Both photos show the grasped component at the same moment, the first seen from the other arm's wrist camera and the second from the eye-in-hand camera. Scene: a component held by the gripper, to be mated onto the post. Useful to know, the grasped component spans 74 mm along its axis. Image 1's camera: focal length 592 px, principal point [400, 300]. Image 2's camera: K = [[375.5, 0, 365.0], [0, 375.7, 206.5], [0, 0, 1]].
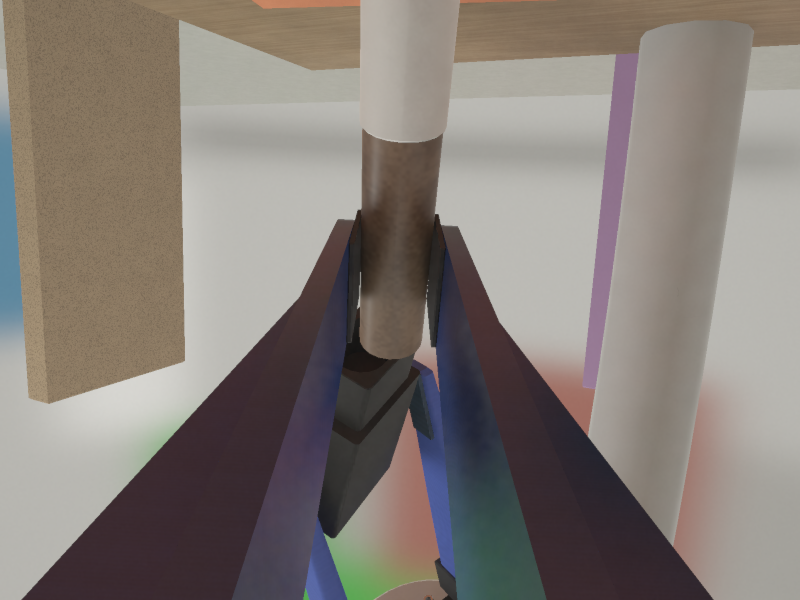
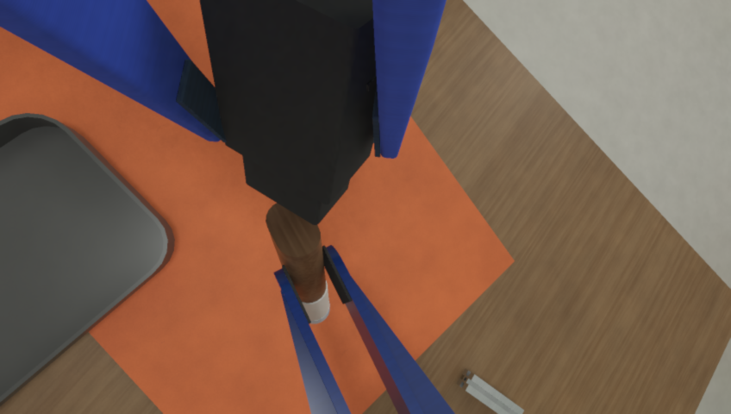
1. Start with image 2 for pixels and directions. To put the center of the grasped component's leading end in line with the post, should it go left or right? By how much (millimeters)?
Left, 5.1 mm
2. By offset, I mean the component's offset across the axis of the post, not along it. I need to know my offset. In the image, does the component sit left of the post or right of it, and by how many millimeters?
Right of it, 5.1 mm
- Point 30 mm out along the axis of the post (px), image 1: [387, 399]
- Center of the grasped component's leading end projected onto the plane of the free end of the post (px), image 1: [367, 307]
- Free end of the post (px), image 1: [391, 326]
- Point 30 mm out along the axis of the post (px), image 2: [282, 183]
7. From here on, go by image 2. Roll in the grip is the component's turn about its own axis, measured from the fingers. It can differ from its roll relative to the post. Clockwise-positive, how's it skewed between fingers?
+22.9°
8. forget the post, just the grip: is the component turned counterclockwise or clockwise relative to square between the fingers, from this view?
clockwise
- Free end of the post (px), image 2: [292, 226]
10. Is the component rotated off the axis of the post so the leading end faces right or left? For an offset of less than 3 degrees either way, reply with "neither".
Left
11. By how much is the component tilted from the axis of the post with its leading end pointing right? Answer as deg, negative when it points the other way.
-8.0
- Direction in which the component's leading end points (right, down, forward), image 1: [0.20, -0.75, -0.63]
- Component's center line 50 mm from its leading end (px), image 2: [304, 66]
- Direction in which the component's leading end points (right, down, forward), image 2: [-0.18, 0.57, 0.80]
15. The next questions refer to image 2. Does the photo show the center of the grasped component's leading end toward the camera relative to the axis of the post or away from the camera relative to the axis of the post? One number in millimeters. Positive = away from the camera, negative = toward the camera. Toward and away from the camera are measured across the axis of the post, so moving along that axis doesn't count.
+9.1
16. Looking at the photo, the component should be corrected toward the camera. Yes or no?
Yes
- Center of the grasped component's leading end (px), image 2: [298, 185]
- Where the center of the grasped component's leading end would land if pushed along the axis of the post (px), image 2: [301, 204]
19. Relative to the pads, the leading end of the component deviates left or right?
Left
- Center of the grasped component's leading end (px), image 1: [366, 342]
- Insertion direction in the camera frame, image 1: [0.05, -0.78, -0.63]
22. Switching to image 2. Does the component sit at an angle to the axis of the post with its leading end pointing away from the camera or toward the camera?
Toward
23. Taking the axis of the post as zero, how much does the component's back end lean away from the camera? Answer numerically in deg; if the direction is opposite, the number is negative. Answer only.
+2.9
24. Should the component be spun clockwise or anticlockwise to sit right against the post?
clockwise
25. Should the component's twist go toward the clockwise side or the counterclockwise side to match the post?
clockwise
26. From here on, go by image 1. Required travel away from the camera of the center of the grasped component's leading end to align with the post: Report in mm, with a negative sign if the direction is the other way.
-7.8
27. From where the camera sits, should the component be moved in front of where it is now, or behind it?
in front
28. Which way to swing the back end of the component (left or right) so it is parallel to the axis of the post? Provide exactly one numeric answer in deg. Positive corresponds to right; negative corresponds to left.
+8.4
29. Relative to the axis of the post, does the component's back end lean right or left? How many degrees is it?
Left, 8.4 degrees
